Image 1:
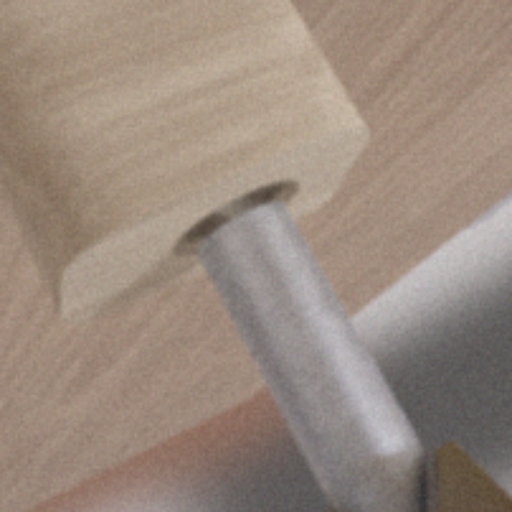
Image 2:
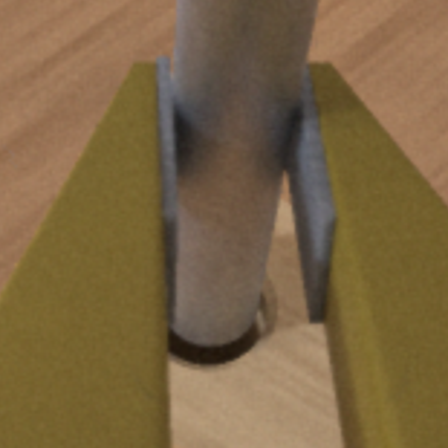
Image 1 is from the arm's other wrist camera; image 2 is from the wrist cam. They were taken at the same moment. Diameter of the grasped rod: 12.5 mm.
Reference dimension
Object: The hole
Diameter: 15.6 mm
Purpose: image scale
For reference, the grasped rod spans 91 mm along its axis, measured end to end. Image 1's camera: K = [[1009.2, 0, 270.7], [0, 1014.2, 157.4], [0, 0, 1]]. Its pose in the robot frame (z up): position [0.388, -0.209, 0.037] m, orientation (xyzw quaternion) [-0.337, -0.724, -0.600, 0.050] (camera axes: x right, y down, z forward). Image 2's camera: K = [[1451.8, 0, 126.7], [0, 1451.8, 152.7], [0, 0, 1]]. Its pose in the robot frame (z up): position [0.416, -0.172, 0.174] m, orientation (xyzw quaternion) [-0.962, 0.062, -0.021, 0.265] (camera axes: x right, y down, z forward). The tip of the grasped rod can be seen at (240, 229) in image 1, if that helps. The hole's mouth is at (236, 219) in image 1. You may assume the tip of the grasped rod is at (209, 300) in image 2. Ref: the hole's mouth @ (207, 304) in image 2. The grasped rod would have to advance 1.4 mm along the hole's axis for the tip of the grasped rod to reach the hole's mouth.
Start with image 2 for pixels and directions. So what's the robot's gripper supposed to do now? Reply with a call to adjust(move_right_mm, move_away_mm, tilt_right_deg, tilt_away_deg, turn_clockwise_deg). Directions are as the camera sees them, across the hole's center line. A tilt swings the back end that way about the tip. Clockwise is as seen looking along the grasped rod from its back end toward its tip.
adjust(-0.2, 0.0, 0, 0, 0)
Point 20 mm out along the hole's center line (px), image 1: (314, 361)
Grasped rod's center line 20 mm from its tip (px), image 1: (319, 372)
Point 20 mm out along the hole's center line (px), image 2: (216, 231)
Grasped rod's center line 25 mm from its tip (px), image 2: (221, 204)
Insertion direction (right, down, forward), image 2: [-0.01, 0.51, 0.86]
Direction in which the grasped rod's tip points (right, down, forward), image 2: [-0.01, 0.51, 0.86]
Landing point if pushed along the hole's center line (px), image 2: (208, 304)
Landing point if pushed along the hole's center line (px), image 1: (235, 219)
